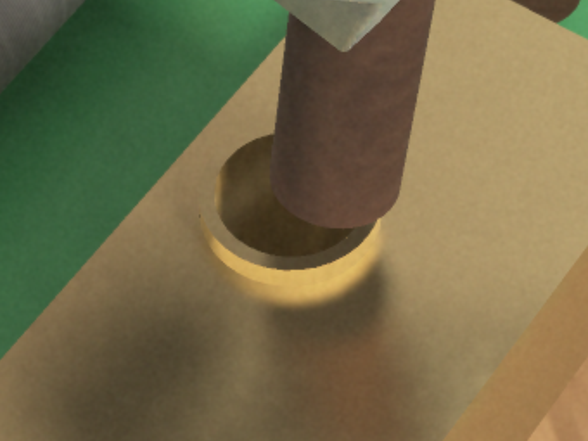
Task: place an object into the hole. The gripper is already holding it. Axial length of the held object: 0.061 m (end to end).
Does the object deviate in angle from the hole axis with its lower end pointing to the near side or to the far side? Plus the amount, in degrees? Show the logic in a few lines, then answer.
If it were straight, the object would be seen about 36° from end-on
It's seen about 43° from end-on
Its back end leans 43 - 36 = 7° to the far side, so its lower end points to the near side
Answer: near side, 7°

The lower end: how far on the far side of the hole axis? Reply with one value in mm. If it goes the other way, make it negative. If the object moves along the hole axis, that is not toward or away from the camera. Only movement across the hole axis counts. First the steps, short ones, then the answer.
Lower end at [335, 178], hole at [290, 193]
Gap along the axis ≈ 9.2 mm
Pushed straight in, it lands at [333, 219]
Its miss has a component of 25.5 px to the near side
Scale that way ≈ 6.25 px/mm
Offset = 25.5 / 6.25 = 4.1 mm
Answer: -4.1

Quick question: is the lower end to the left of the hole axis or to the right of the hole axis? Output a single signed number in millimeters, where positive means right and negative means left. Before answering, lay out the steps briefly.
Lower end at [335, 178], hole at [290, 193]
Gap along the axis ≈ 9.2 mm
Pushed straight in, it lands at [333, 219]
Its miss has a component of 43.6 px right
Scale that way ≈ 7.61 px/mm
Offset = 43.6 / 7.61 = 5.7 mm
Answer: 5.7

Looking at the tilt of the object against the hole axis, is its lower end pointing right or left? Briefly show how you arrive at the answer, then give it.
Lower end at [335, 178]
20 mm back along its center line: [352, 67]
If it were straight, that would be at [338, 81]
The difference has a component of 13.4 px right
At about 8.3 px/mm, that's 13.4 / 8.3 = 1.6 mm
Its back end leans asin(1.6 / 20) = 5° that way, so its lower end points left
Answer: left

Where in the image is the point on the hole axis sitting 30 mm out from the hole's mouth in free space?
[291, 50]

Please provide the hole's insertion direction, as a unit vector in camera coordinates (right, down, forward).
[0.00, 0.54, 0.84]

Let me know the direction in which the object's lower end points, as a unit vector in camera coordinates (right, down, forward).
[-0.09, 0.63, 0.77]

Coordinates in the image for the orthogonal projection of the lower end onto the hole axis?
[290, 151]
